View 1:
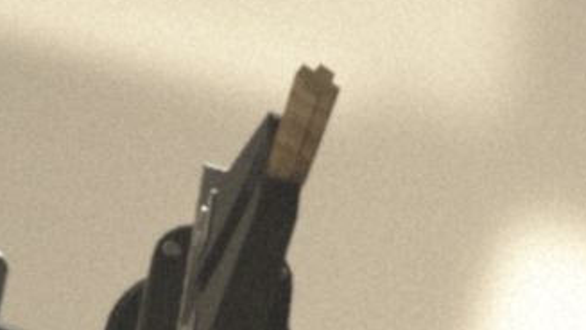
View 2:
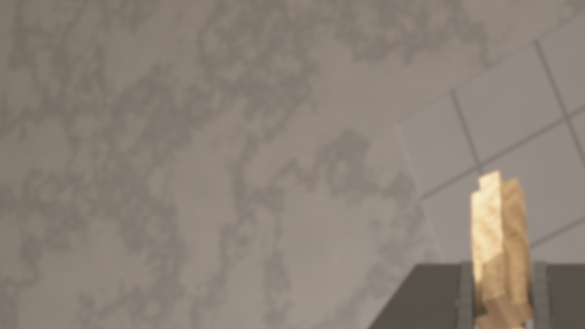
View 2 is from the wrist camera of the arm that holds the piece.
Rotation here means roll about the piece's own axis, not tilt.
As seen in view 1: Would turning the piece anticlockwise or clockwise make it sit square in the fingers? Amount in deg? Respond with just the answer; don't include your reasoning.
22° anticlockwise

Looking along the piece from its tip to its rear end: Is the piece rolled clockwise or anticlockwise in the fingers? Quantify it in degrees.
22° clockwise

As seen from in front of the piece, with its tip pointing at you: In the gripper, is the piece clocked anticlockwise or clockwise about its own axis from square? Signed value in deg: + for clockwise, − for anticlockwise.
+22

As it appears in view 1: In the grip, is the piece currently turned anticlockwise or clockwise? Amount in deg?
22° clockwise
